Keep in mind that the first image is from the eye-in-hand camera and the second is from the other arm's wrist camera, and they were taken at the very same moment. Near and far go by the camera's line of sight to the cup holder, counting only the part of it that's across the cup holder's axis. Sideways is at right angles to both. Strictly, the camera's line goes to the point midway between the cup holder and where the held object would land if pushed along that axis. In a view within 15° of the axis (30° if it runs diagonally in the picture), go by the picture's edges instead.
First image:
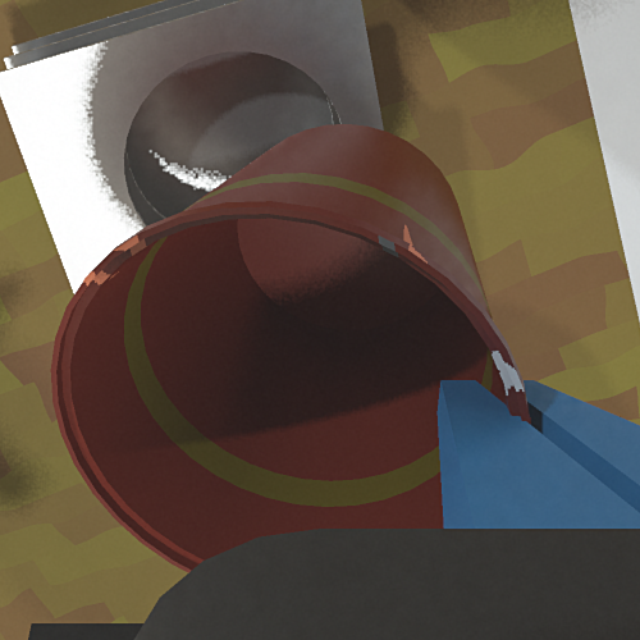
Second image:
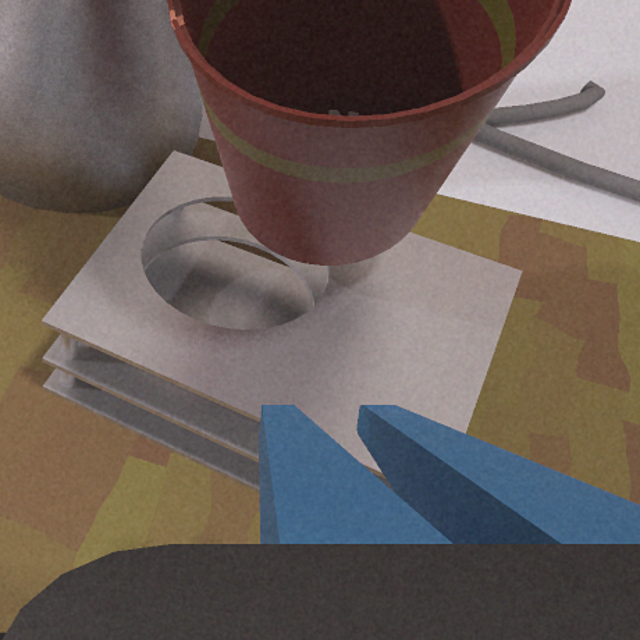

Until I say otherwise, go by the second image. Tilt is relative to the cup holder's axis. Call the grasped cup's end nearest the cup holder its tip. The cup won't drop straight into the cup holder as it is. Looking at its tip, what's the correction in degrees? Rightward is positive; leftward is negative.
-6°

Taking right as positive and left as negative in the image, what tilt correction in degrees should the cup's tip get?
-6°

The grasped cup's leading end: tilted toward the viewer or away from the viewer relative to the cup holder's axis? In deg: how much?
17 degrees away

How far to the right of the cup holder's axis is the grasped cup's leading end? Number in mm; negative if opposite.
18.6

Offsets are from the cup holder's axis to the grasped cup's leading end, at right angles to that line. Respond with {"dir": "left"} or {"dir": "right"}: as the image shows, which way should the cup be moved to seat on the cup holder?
{"dir": "left"}

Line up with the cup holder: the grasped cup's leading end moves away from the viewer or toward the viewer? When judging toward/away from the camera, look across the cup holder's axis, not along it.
toward

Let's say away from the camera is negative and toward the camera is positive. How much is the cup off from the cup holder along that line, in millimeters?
-16.0 mm
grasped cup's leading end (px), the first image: (343, 233)
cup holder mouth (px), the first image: (234, 164)
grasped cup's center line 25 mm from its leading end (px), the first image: (324, 285)
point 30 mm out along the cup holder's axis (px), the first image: (245, 212)
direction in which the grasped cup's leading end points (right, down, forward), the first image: [0.31, -0.49, 0.82]
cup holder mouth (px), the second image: (234, 258)
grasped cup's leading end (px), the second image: (327, 184)
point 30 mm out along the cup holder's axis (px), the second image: (253, 174)
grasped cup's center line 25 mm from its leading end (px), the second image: (336, 125)
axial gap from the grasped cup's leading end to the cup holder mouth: 18.8 mm
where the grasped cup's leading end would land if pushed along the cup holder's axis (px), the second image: (311, 235)
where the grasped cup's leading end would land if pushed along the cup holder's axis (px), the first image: (329, 202)
